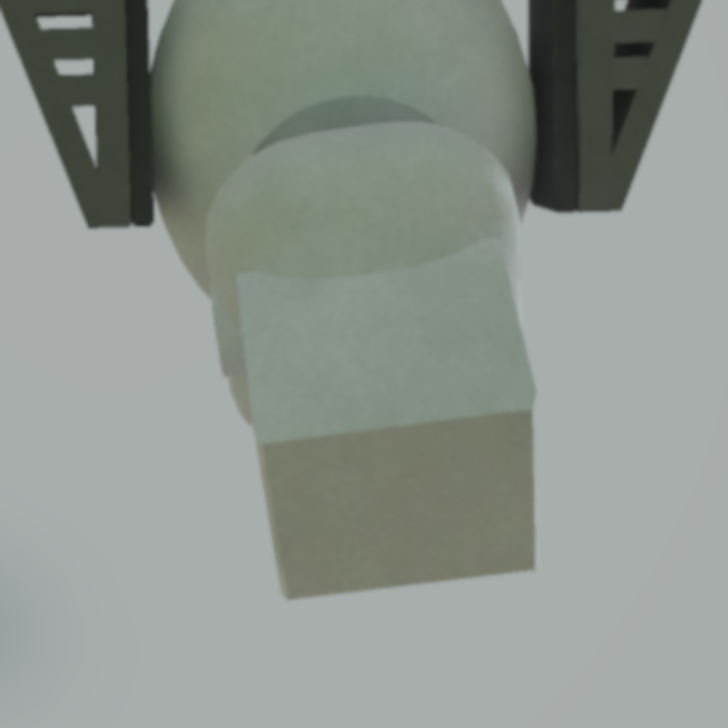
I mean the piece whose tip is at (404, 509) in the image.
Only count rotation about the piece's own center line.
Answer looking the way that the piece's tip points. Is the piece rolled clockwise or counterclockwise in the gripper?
Clockwise

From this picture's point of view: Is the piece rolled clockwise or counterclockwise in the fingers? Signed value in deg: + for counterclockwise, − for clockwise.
8.3

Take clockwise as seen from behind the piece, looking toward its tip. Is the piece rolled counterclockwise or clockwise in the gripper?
Clockwise
